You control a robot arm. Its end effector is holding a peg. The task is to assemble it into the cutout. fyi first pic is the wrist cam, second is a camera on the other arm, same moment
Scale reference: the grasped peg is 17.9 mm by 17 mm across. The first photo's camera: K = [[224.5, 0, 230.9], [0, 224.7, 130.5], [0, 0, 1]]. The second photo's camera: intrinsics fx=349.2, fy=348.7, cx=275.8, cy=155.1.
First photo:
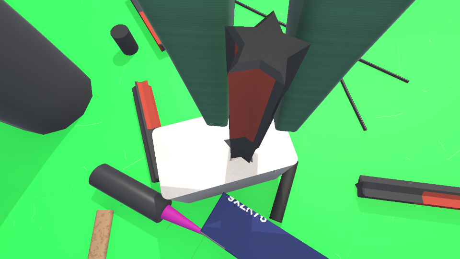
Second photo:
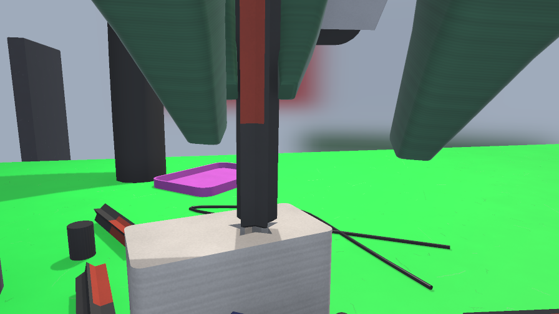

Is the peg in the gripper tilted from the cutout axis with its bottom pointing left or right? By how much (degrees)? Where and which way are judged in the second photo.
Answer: left, 1°

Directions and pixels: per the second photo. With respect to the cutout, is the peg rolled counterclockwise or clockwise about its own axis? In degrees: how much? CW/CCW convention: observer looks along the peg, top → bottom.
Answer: clockwise, 12°

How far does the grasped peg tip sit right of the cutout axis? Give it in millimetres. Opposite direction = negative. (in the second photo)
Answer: 1.0

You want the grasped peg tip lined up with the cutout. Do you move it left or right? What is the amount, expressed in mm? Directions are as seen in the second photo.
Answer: left, 1.0 mm

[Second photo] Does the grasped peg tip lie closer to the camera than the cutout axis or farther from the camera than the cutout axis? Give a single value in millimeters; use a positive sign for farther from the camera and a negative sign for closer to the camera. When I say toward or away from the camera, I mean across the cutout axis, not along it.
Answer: -2.1

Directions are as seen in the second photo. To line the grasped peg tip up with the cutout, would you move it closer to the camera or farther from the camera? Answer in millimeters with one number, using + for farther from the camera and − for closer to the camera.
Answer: 2.1

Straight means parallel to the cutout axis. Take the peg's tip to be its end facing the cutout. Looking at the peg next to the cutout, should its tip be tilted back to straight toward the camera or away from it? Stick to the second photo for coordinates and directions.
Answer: Its tip should be tilted back toward the camera.
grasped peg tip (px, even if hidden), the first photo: (243, 148)
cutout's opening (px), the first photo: (241, 146)
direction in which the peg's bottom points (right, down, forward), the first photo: [0.00, 0.30, 0.95]
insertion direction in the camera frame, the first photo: [0.01, 0.34, 0.94]
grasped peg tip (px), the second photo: (256, 222)
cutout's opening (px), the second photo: (254, 226)
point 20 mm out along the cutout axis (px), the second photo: (253, 182)
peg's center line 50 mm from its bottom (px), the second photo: (256, 106)
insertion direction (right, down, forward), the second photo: [0.00, 0.99, 0.16]
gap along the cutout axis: 2.6 mm
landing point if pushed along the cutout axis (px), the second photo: (256, 228)
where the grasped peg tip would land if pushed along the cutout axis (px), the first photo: (242, 150)
